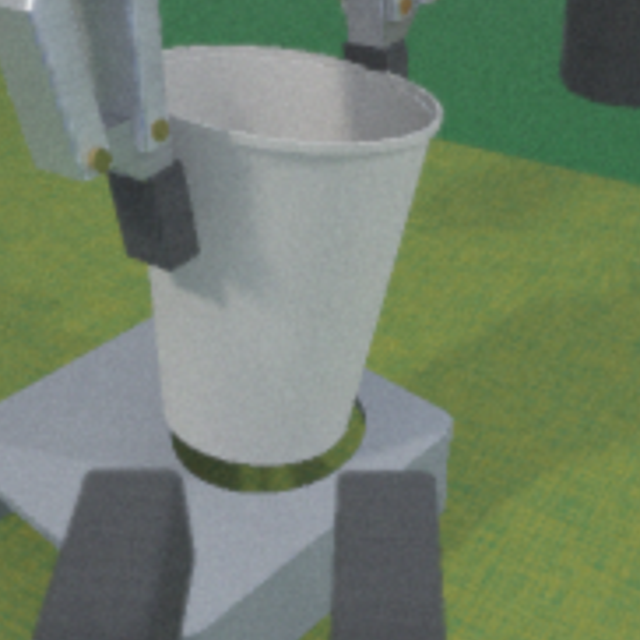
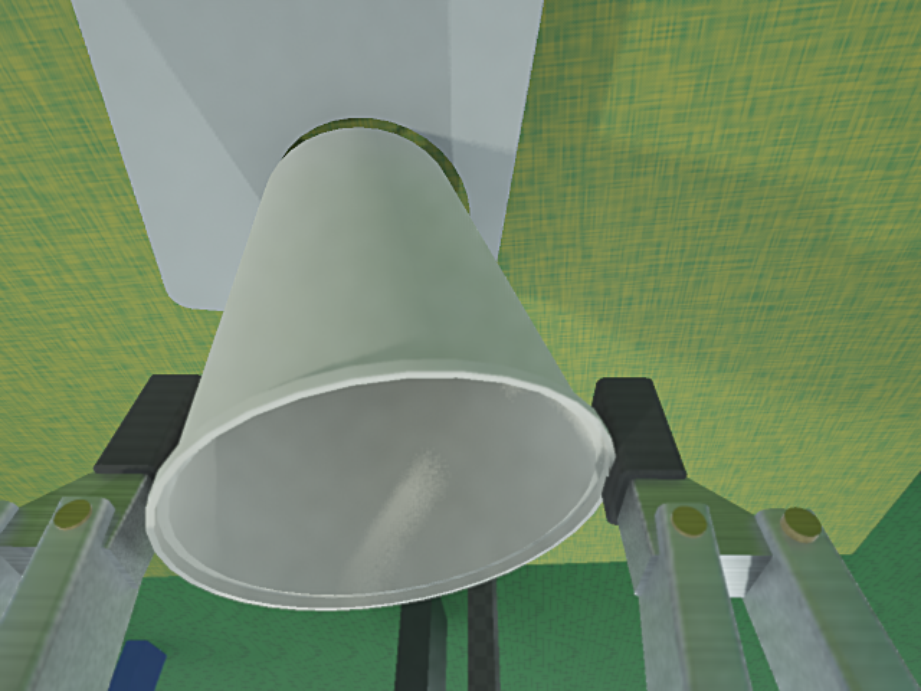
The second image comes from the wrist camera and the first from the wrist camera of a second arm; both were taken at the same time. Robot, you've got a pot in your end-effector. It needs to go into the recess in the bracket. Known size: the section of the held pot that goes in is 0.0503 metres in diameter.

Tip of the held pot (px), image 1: x=256, y=409
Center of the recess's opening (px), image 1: x=269, y=424
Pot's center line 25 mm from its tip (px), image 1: x=264, y=329
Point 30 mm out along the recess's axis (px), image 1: x=258, y=336
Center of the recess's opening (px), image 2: x=371, y=216
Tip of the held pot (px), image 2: x=361, y=220
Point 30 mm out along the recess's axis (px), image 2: x=356, y=282
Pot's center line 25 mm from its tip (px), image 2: x=368, y=279
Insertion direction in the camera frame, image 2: [0.02, -0.69, 0.73]
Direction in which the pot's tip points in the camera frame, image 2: [-0.18, -0.71, 0.68]
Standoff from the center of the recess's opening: 5.5 mm
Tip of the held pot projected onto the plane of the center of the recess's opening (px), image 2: x=364, y=209
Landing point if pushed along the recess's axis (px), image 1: x=258, y=424
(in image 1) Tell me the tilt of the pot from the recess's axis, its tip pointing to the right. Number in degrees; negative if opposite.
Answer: -10
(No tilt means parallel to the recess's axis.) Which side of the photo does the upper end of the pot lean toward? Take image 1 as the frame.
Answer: The right.
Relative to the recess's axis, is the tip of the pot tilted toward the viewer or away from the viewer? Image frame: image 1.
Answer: Toward
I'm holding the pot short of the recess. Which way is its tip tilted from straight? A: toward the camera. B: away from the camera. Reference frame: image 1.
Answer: A
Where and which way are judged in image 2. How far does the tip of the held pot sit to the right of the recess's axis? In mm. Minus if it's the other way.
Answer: -2.4
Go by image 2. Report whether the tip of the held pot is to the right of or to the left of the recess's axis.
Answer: Left
